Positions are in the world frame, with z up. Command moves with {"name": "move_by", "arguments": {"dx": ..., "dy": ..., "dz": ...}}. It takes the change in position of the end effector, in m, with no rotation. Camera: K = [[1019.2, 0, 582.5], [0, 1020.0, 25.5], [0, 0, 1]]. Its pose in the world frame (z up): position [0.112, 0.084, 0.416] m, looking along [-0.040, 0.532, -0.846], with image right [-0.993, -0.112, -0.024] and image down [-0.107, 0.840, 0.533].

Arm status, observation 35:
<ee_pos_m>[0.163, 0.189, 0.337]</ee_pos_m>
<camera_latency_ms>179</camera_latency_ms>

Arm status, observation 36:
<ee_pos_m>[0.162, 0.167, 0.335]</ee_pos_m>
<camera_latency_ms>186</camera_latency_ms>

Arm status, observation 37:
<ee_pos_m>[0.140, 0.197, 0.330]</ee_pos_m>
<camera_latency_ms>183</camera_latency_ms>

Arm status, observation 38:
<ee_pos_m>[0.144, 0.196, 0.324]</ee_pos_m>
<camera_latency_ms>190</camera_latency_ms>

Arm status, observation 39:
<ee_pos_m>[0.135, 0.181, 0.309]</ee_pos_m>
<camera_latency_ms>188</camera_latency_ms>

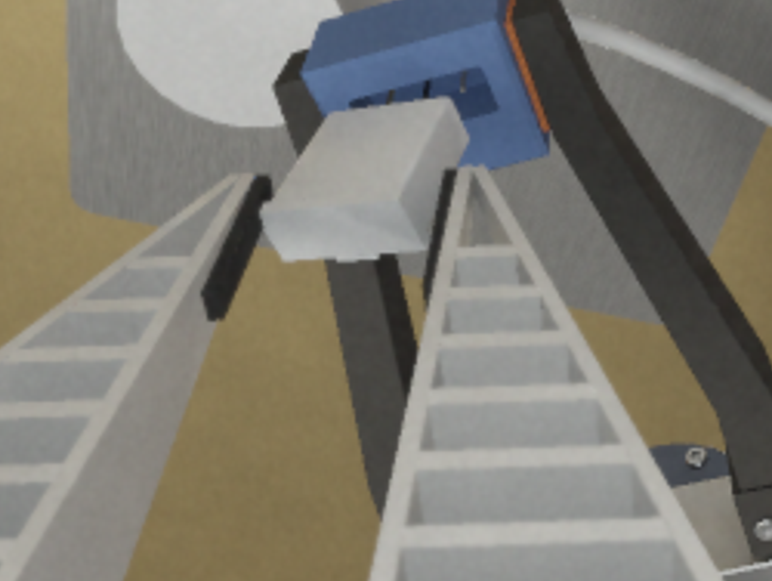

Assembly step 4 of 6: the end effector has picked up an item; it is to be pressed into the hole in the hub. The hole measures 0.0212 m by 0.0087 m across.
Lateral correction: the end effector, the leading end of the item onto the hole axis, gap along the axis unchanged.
{"name": "move_by", "arguments": {"dx": -0.003, "dy": -0.002, "dz": 0.000}}
